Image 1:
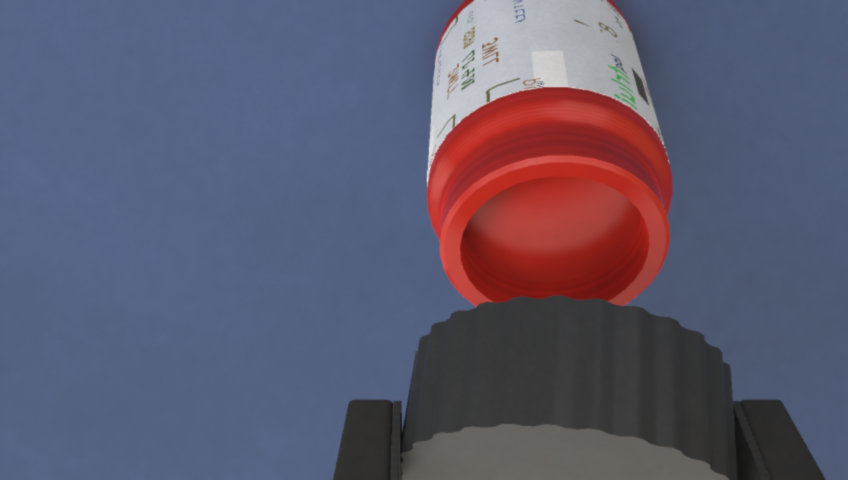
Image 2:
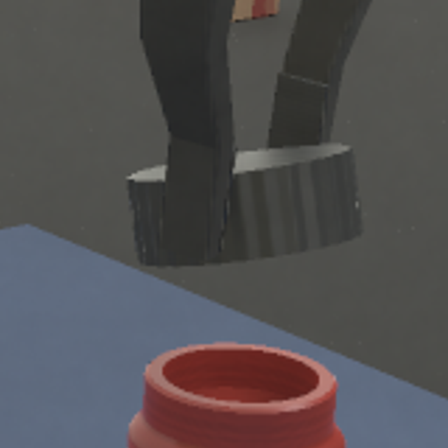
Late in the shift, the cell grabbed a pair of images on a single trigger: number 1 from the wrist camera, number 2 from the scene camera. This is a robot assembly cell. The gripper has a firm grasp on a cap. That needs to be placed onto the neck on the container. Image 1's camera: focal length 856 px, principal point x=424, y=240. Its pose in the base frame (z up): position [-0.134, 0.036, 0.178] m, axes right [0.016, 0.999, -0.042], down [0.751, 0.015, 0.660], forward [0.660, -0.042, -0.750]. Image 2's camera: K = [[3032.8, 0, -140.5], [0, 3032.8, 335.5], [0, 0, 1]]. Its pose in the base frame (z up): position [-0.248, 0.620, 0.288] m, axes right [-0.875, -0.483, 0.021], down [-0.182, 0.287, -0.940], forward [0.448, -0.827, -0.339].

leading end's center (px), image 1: x=568, y=375
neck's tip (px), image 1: x=553, y=251
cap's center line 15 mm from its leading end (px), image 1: x=562, y=471
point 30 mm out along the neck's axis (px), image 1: x=568, y=384
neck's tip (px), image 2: x=240, y=374
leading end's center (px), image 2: x=250, y=247
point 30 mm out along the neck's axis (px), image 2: x=250, y=239
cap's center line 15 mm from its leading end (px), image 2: x=240, y=175
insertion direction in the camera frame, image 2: [-0.02, 0.94, 0.34]
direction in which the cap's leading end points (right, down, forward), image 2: [0.14, 0.98, 0.13]
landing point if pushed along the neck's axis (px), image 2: x=241, y=375
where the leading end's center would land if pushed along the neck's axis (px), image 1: x=554, y=250

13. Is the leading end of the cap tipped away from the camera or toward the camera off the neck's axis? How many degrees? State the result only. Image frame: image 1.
toward, 13 deg

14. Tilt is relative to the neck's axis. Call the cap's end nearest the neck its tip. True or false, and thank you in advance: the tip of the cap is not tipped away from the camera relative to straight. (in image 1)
True

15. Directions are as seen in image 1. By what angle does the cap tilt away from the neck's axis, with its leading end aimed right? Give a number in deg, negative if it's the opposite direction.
8

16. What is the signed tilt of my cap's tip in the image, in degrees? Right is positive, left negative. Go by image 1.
8°

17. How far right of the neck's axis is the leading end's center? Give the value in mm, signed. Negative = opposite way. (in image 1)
0.1
